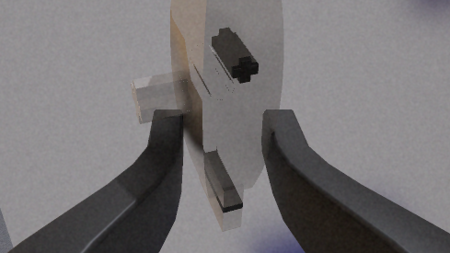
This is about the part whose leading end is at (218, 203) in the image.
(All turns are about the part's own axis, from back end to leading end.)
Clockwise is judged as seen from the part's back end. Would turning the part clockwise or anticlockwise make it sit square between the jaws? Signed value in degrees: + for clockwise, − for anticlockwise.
18
